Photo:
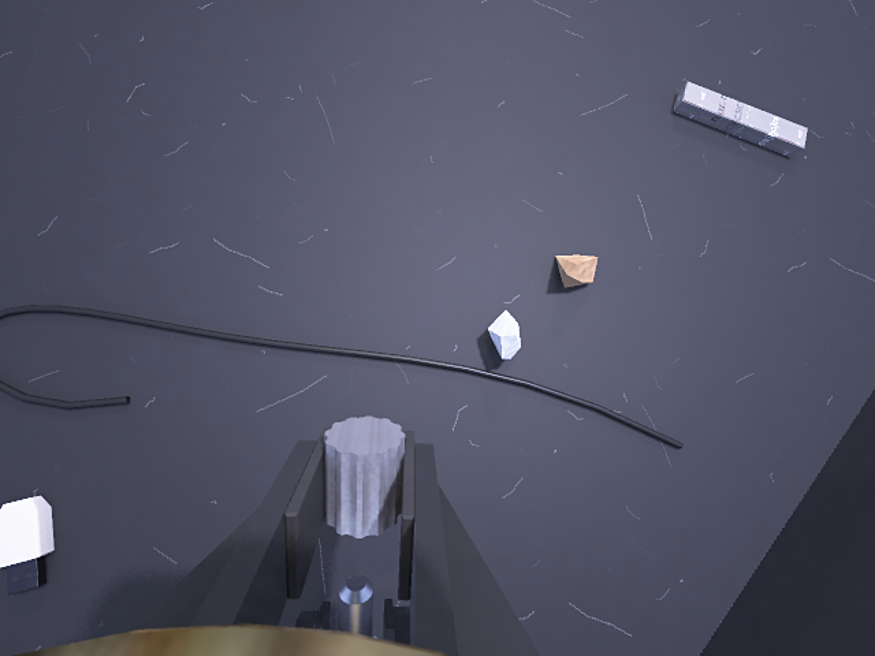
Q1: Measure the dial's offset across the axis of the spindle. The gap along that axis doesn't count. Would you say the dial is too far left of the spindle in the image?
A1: No
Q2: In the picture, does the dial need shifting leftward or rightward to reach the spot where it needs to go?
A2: It needs shifting leftward.
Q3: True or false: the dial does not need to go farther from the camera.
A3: True
